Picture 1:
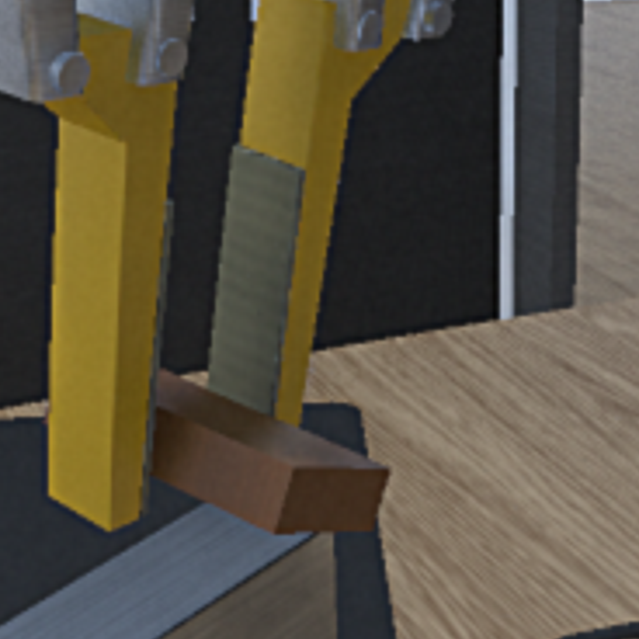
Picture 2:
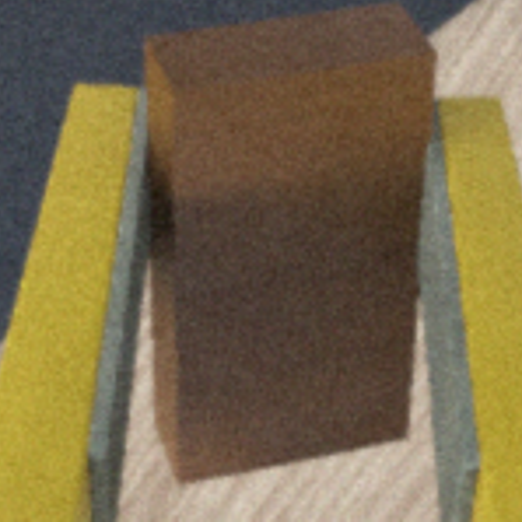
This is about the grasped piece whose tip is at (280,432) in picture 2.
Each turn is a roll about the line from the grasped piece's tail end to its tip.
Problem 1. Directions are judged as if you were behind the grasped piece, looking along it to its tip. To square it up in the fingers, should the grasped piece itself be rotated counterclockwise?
no
